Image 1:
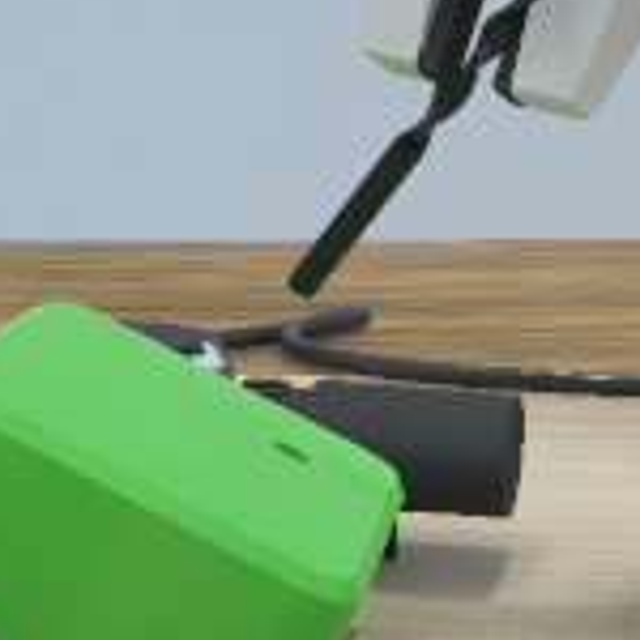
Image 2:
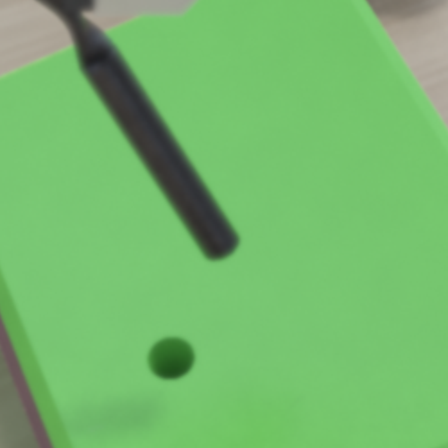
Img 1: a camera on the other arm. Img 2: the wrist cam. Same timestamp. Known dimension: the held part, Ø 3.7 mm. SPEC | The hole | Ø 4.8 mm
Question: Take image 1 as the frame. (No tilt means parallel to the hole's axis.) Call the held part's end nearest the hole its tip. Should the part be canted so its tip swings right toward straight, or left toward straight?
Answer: Right
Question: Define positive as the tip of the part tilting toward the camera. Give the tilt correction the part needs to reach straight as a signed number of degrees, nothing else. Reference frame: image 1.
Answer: 24
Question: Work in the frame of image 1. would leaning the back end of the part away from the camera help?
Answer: yes
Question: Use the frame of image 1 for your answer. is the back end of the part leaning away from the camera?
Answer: no
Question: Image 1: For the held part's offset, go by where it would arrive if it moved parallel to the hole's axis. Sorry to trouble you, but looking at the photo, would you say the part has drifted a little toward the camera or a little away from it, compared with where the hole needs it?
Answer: away
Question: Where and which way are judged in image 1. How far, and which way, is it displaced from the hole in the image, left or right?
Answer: 7.6 mm left
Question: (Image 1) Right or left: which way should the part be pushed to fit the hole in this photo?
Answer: It should be pushed to the right.
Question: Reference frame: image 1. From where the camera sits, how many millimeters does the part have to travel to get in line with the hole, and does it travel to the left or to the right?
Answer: 7.6 mm, to the right
